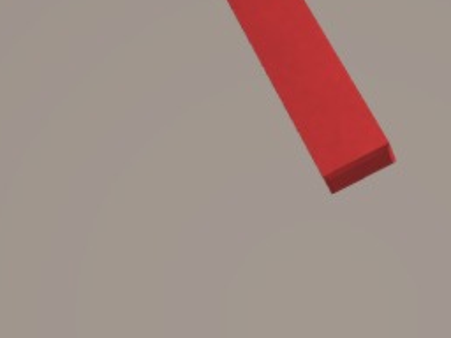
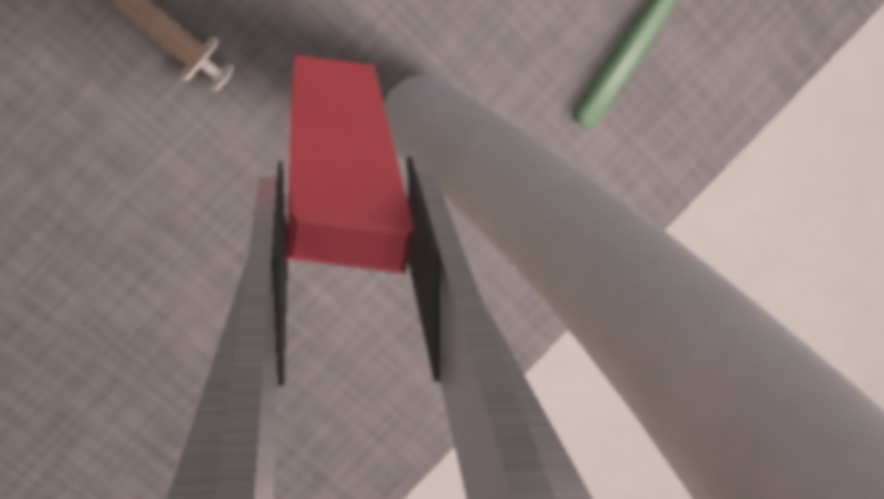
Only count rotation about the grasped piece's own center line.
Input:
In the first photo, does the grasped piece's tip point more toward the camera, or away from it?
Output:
toward
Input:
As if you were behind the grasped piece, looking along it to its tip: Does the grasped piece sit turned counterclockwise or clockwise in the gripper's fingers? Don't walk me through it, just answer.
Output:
clockwise
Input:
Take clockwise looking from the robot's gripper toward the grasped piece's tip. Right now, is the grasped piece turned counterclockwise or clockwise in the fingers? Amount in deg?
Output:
10.0° clockwise
